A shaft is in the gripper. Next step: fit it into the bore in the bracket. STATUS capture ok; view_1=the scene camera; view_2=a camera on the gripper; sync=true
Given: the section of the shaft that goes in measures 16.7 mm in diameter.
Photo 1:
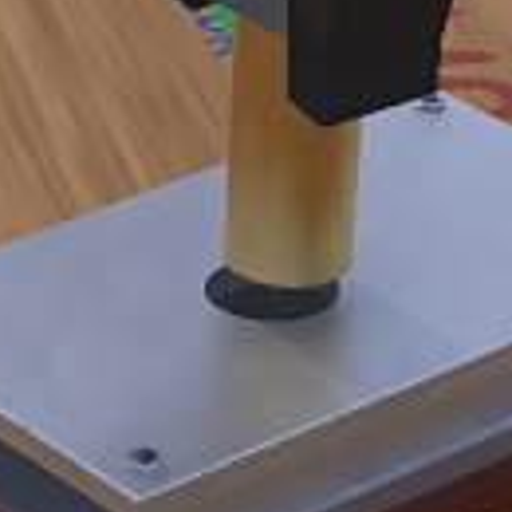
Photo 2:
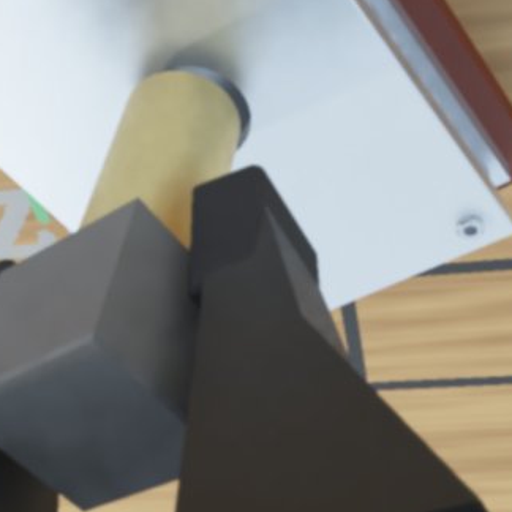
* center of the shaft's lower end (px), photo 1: [286, 267]
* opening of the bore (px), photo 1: [272, 288]
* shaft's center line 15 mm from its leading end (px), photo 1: [293, 160]
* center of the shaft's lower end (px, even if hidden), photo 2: [183, 117]
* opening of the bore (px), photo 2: [192, 117]
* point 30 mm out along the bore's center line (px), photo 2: [162, 261]
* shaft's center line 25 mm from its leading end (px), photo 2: [149, 229]
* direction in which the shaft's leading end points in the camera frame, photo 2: [0.14, -0.70, 0.70]
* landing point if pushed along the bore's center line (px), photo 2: [186, 106]
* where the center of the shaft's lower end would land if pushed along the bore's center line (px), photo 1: [286, 285]
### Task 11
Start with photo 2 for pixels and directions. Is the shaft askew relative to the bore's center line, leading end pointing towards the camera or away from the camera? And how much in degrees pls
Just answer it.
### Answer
away, 2°
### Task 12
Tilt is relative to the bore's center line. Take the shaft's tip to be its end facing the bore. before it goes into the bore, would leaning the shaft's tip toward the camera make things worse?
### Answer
no
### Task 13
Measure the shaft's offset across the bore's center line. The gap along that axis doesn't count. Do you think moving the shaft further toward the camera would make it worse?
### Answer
Yes
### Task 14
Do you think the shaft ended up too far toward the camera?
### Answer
Yes
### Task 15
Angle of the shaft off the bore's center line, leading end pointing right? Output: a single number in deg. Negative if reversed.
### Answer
3
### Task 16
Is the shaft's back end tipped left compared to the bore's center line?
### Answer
yes
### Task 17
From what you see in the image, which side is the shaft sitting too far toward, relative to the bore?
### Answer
The left
